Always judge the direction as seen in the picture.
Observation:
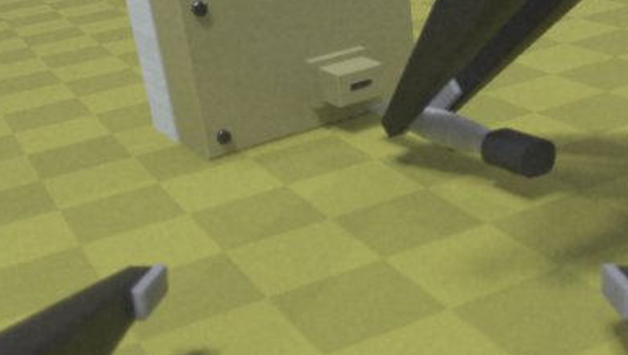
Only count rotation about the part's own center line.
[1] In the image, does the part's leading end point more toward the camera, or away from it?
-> away

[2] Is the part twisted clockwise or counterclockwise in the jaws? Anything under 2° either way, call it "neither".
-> clockwise
